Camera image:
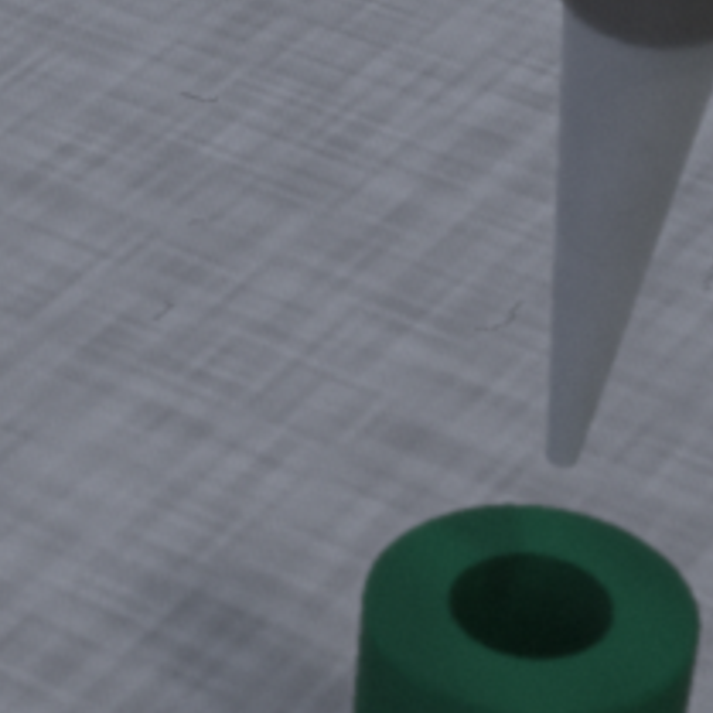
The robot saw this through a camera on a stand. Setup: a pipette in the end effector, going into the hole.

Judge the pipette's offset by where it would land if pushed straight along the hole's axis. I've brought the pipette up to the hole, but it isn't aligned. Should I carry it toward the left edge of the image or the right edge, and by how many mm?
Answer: The left edge, 0.9 mm

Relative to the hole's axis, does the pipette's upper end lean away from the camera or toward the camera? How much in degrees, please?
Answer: Toward, 2°

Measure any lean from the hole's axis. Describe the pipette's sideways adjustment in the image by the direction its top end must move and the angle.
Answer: Left, 3°

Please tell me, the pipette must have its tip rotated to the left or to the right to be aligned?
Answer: To the right.
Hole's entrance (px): [531, 605]
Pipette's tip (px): [562, 457]
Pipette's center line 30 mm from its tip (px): [629, 109]
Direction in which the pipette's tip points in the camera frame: [-0.04, 0.75, 0.66]
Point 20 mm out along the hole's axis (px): [558, 388]
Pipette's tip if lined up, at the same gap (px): [549, 460]
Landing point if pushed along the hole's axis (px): [543, 602]
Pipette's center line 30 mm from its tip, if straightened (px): [607, 97]
